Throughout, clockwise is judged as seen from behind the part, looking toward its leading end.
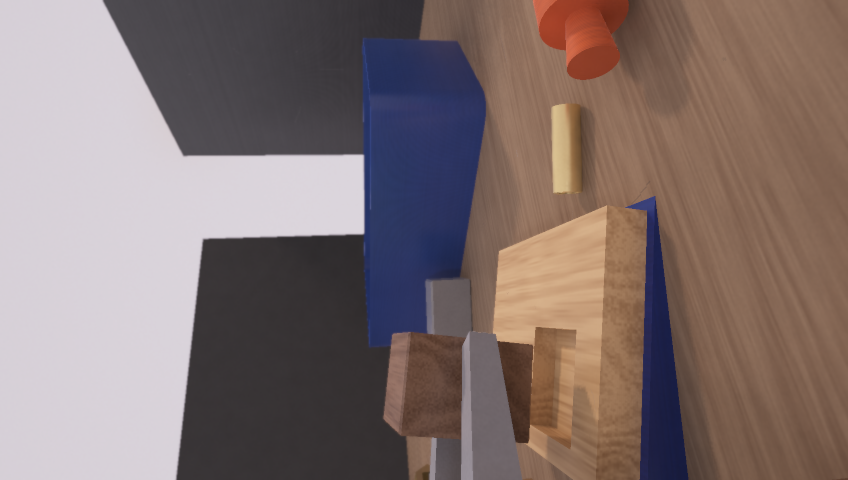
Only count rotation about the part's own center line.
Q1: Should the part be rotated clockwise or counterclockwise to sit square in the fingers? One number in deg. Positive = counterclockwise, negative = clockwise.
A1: 28
